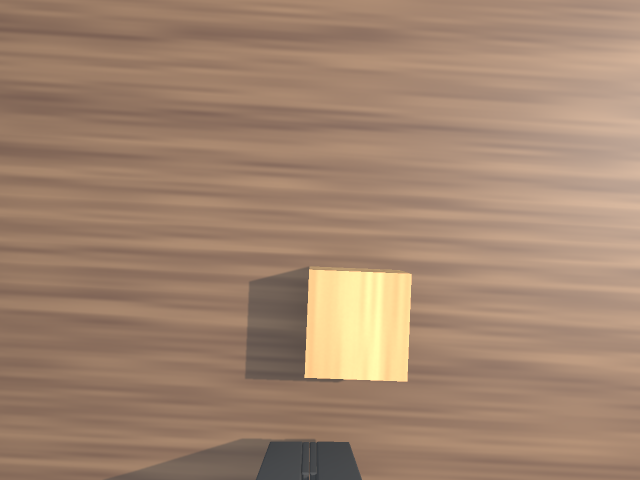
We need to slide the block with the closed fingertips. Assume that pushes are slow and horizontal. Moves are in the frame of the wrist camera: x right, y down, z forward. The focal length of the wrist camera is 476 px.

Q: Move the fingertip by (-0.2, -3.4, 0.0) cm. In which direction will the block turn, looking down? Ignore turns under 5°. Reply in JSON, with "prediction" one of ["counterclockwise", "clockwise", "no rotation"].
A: {"prediction": "clockwise"}
